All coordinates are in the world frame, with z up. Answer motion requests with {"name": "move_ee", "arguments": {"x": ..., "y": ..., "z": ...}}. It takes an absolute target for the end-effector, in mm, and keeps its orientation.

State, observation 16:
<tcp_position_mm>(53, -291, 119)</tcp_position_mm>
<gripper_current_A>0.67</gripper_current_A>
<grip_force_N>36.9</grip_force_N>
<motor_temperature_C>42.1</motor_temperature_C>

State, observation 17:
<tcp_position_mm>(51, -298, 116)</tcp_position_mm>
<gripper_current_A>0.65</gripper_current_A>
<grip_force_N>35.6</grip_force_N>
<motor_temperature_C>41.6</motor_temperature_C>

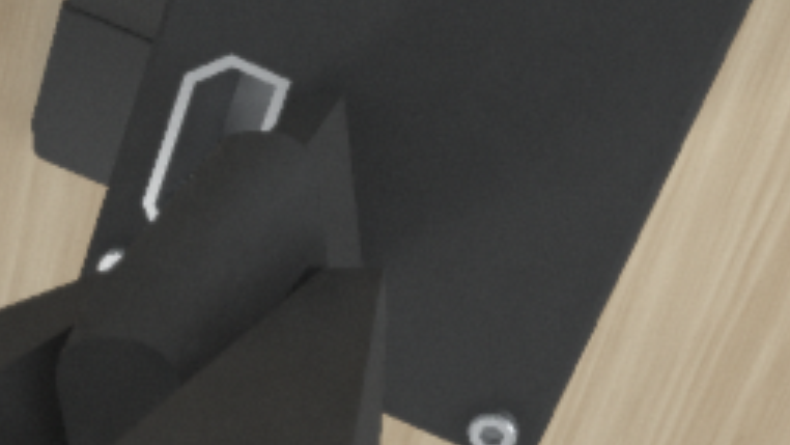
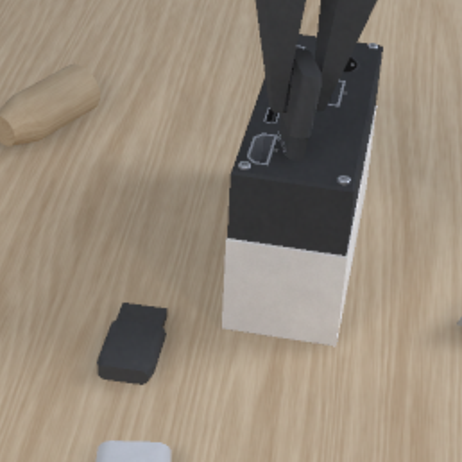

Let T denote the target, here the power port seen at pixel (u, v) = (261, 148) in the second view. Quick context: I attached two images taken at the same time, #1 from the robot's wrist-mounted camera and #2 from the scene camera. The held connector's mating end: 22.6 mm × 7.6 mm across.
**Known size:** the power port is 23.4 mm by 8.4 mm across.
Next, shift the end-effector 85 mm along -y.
{"name": "move_ee", "arguments": {"x": 51, "y": -383, "z": 116}}
